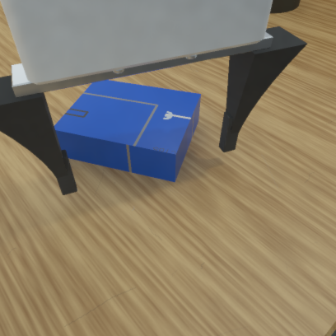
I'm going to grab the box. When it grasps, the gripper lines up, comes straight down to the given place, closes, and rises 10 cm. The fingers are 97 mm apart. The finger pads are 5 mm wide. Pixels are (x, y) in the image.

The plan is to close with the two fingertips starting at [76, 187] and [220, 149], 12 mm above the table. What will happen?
It slips out as the fingers close.
